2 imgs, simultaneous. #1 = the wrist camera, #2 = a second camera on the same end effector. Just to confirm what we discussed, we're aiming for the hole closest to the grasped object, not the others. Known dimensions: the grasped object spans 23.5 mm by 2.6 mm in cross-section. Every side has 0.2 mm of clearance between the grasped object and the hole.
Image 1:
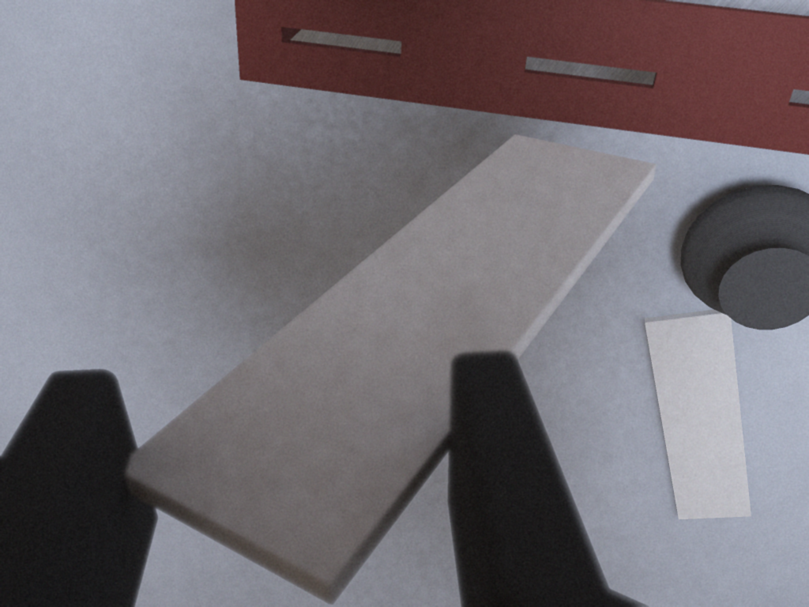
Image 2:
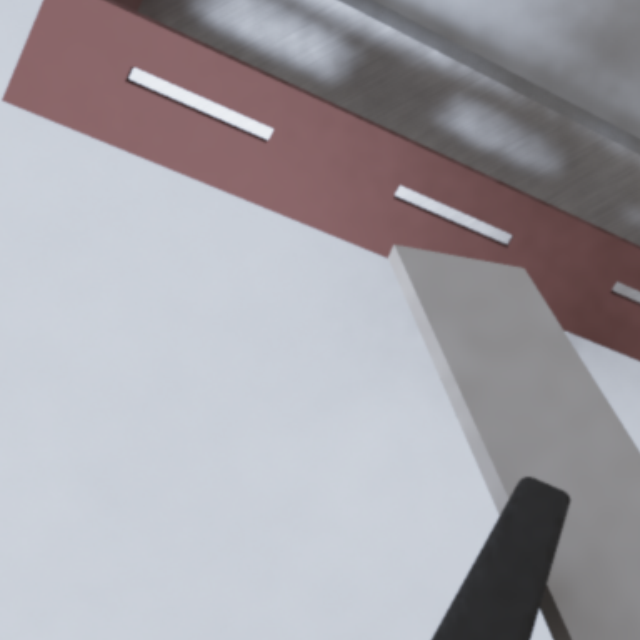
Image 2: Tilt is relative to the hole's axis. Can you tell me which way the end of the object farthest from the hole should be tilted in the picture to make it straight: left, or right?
Left
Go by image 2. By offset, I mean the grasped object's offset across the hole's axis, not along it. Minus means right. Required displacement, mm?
2 mm
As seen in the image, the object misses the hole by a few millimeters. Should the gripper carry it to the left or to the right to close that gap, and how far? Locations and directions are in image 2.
To the left, 2 mm
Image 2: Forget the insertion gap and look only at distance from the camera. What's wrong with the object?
Too close to the camera.
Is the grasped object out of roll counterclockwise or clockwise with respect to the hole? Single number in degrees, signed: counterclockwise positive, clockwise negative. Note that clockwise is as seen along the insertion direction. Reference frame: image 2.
+4
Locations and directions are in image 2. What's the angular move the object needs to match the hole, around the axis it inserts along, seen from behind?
4 degrees clockwise
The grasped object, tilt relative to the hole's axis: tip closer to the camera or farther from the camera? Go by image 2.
Closer
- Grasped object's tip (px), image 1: (582, 155)
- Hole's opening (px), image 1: (589, 72)
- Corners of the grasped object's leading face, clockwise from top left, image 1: (515, 133), (656, 163), (653, 179), (514, 148)
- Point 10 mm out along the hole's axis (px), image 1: (589, 91)
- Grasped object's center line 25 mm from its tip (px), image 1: (517, 222)
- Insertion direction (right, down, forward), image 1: [0.20, -0.56, 0.80]
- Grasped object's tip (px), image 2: (459, 262)
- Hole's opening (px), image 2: (455, 217)
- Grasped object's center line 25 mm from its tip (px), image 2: (506, 351)
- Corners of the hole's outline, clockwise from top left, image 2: (400, 185), (514, 236), (507, 248), (393, 198)
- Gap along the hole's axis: 28 mm
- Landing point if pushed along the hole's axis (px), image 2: (465, 200)
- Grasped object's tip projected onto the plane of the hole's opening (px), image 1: (584, 94)
